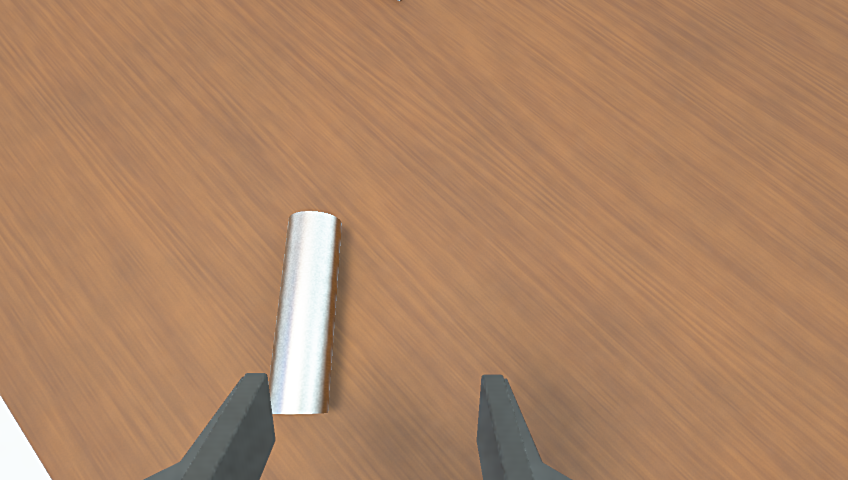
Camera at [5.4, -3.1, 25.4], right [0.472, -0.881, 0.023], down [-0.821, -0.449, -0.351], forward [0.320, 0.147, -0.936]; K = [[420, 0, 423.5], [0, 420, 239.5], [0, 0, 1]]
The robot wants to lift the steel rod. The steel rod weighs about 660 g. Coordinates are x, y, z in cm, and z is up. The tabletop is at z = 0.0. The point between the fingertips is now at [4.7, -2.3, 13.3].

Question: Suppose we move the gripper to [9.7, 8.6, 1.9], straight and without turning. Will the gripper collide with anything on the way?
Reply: Yes

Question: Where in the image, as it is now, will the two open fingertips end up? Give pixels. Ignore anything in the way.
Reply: [228, 230] and [321, 232]

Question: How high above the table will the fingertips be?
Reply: 1.9 cm
